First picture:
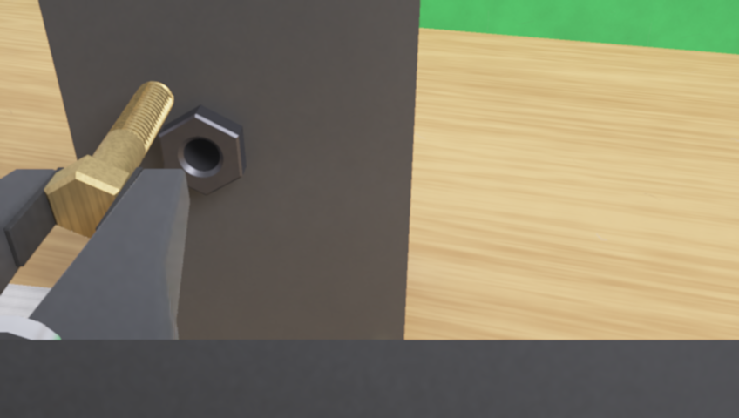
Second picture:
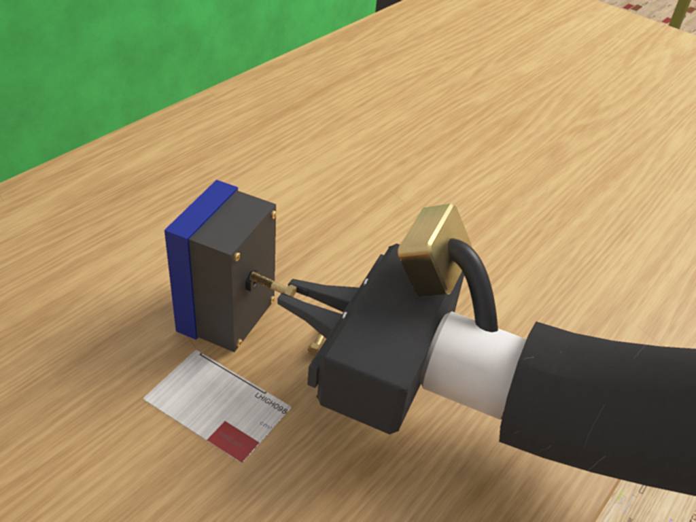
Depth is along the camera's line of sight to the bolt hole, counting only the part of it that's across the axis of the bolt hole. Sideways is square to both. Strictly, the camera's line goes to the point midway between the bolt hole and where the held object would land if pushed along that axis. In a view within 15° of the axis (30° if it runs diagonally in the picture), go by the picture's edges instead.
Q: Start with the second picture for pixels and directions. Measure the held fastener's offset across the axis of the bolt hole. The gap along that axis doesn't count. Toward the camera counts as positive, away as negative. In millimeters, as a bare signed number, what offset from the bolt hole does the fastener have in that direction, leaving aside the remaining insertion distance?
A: 12.2
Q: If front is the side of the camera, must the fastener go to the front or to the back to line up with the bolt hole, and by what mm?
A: To the back, 12.2 mm.
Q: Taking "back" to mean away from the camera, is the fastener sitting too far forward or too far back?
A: too far forward
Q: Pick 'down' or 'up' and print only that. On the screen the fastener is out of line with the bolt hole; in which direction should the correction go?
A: down
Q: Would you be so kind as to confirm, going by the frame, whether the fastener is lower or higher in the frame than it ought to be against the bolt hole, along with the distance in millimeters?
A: Higher, 3.0 mm
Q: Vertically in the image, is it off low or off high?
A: High
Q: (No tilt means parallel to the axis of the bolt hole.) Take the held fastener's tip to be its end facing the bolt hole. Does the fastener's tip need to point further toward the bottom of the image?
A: Yes
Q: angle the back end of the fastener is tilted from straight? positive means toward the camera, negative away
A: -3°
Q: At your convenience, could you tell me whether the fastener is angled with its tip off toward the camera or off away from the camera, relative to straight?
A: Toward
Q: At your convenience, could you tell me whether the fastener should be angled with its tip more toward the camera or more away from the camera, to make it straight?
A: Away
